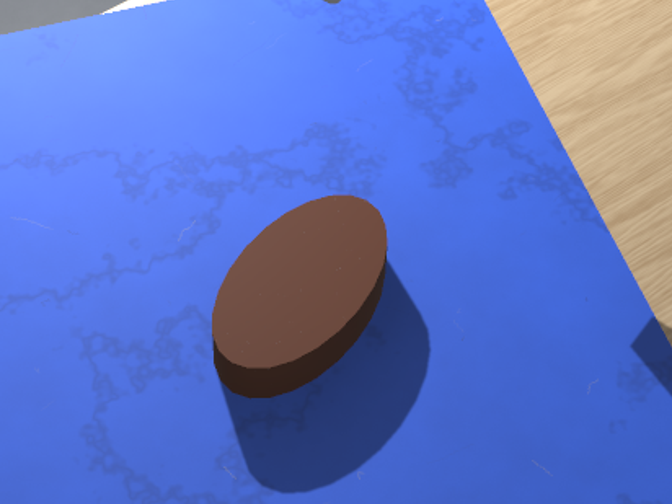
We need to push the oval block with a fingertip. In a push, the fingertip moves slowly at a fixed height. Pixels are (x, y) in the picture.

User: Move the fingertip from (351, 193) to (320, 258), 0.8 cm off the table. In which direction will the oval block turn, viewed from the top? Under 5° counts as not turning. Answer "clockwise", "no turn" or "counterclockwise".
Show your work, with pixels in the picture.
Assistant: In the picture, it goes mostly down.
The center of mass is at (301, 293). Projected to the push's height, it's at (301, 300).
The push's line passes through the center of mass.
Pushing down, through the center of mass, slides it with almost no turn.
Answer: no turn
